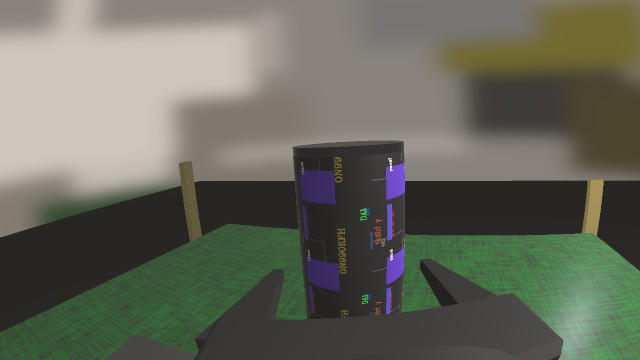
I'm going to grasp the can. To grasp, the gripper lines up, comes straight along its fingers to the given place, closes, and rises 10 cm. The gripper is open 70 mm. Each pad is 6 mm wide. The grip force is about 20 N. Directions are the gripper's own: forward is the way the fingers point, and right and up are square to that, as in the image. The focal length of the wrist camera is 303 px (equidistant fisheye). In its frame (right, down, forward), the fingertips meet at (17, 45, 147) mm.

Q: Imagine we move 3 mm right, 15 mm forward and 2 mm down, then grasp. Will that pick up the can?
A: No.

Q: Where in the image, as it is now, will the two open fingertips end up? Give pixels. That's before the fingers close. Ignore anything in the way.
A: (292, 263) and (417, 255)

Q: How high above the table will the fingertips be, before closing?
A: 59 mm

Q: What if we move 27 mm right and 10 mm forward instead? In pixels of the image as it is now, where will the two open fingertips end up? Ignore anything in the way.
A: (335, 263) and (459, 251)
